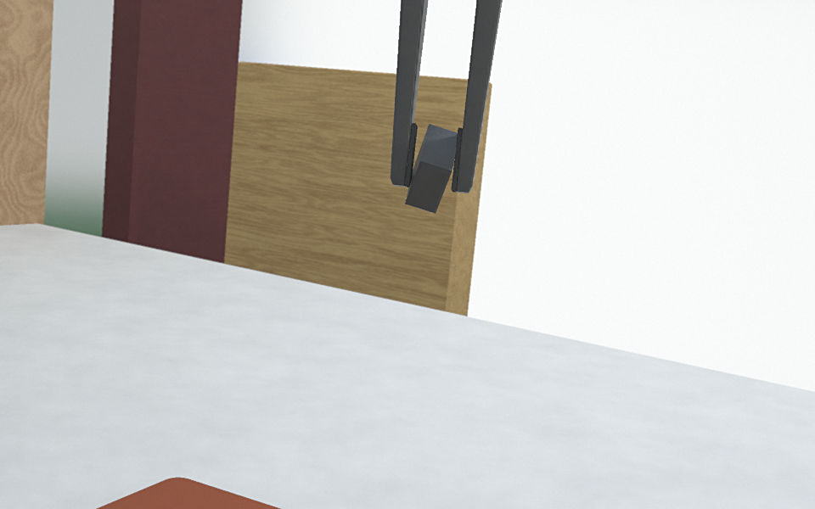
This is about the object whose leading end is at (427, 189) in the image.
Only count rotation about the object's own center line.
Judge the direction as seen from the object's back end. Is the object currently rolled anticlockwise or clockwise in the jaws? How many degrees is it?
anticlockwise, 14°
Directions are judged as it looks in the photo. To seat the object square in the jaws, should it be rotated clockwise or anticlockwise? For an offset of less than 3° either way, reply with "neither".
anticlockwise
